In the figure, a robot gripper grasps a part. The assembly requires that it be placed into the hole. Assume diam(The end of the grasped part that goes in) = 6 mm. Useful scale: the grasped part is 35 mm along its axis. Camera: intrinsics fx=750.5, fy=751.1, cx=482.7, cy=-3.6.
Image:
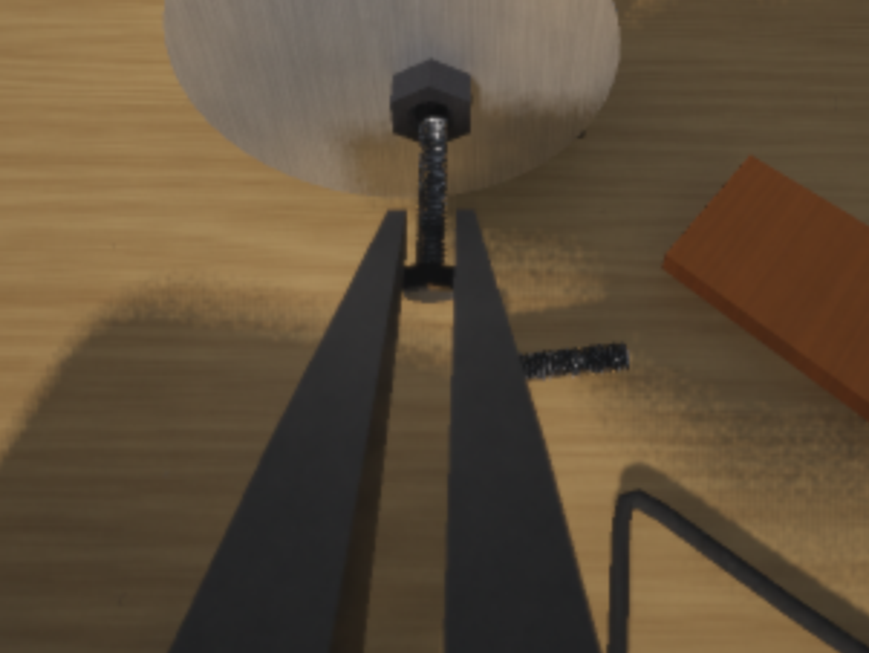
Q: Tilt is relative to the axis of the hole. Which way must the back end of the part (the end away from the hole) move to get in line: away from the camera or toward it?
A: Toward it
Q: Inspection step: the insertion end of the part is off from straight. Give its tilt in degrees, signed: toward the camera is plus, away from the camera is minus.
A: 14°
